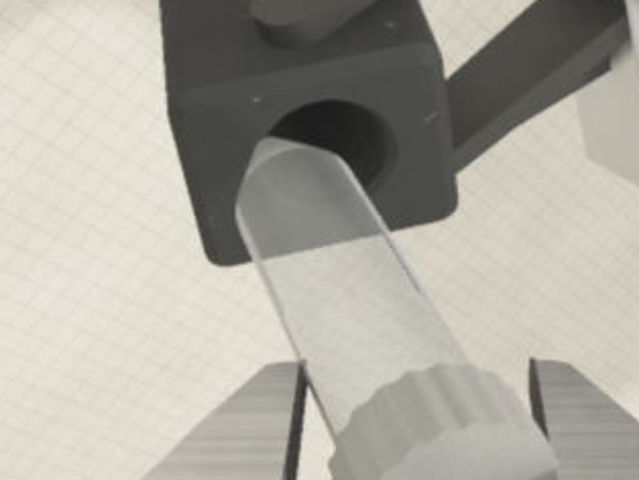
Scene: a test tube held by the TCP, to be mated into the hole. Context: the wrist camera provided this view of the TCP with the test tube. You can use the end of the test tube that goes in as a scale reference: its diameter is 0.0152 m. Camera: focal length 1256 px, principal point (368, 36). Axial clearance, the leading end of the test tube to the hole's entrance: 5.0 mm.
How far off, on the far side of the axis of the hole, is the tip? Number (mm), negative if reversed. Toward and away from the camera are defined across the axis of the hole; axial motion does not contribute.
-7
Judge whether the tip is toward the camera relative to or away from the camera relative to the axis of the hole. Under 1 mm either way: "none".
Toward
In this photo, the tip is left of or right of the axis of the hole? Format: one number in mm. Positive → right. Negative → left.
-7
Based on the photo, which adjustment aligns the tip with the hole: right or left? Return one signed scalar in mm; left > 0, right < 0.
-7
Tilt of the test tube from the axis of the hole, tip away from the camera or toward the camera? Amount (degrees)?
7° away
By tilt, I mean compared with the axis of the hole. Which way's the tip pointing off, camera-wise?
Away from the camera.
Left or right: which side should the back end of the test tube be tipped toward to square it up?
Left
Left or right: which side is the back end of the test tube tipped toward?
Right
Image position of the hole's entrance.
(326, 157)
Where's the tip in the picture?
(268, 150)
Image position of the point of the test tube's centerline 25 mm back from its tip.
(323, 253)
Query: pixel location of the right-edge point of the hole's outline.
(389, 143)
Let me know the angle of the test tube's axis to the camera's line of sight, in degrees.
32
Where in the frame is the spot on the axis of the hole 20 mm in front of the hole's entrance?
(350, 255)
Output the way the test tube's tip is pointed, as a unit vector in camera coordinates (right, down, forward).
[-0.32, -0.39, 0.86]
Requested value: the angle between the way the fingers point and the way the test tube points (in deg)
20
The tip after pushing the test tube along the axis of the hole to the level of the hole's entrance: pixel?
(264, 127)
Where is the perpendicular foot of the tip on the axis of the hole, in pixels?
(332, 180)
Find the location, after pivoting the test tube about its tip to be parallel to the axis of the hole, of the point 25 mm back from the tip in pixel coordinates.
(293, 282)
